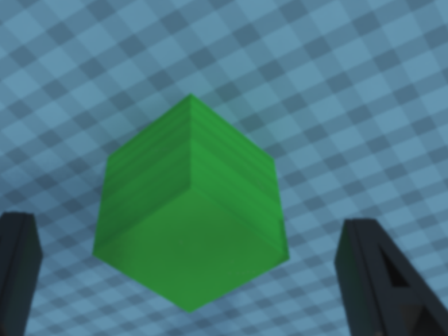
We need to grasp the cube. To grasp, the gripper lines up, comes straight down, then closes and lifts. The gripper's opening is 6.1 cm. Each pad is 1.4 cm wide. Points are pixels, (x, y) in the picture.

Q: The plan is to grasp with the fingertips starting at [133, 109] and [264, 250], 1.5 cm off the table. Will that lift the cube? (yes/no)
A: yes
